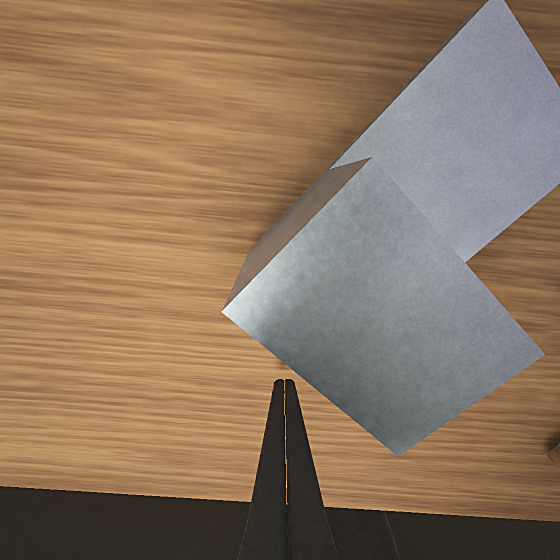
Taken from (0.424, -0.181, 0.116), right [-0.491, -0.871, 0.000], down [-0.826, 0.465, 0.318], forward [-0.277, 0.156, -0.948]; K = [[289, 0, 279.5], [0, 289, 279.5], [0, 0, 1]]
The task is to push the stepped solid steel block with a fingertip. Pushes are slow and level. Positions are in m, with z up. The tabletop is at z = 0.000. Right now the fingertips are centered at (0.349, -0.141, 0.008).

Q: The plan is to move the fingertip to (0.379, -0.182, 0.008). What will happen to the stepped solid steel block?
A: It slides along with almost no turn.
